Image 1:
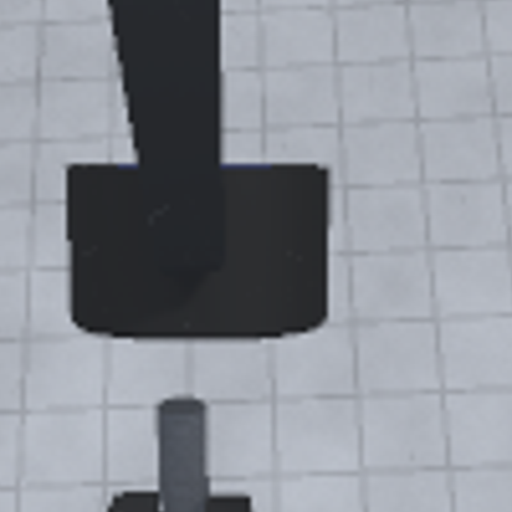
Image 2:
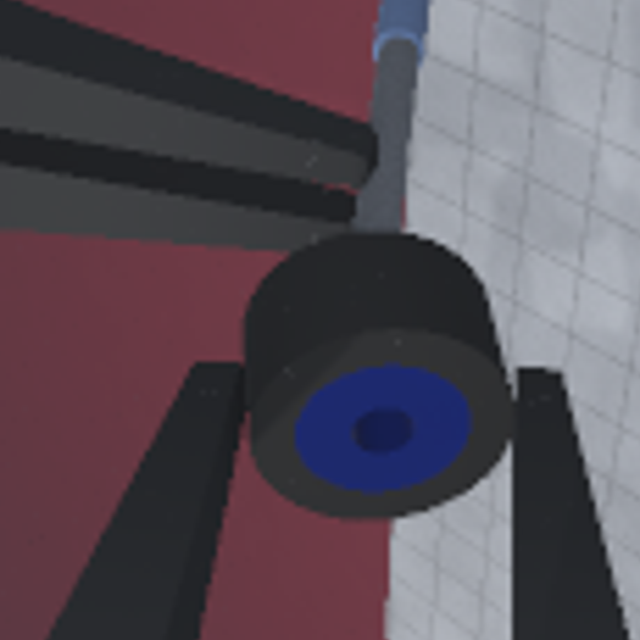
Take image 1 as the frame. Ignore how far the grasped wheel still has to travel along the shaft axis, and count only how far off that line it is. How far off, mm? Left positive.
-3 mm

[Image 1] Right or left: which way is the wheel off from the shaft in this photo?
It's off to the right.

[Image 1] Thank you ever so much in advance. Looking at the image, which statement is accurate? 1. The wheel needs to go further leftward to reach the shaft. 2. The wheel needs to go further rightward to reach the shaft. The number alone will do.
1

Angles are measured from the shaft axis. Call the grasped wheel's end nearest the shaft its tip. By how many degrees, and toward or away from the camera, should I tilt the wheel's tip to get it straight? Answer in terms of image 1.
10 degrees, away from the camera.

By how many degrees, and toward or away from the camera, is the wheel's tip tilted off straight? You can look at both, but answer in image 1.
10 degrees, toward the camera.

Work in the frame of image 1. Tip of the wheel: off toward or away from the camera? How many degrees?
Toward, 10°
